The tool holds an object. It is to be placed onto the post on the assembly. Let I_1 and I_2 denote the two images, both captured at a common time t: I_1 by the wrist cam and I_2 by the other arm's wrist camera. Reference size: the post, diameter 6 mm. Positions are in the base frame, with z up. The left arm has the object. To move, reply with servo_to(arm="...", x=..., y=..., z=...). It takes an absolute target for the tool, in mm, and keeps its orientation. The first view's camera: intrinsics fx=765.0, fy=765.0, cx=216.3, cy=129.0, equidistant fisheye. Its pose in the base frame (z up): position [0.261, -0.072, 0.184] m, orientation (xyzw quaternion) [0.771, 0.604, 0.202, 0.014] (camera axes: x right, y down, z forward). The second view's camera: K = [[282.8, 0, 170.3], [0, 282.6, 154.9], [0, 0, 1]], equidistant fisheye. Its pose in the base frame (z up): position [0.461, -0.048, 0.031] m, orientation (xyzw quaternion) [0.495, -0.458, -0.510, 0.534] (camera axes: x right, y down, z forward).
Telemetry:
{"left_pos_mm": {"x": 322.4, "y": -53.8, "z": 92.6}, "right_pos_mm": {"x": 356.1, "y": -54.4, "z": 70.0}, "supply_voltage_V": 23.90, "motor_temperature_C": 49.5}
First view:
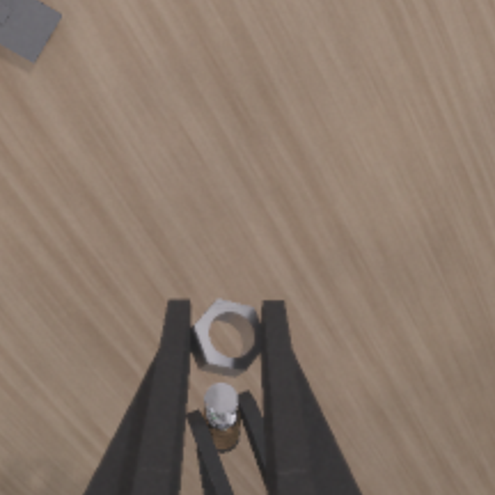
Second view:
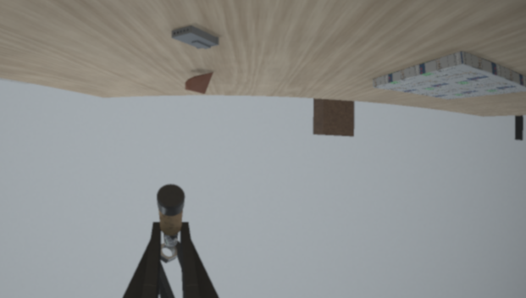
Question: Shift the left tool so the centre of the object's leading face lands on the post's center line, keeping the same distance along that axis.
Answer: servo_to(arm="left", x=324.0, y=-54.9, z=94.5)
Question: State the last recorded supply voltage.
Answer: 23.90 V
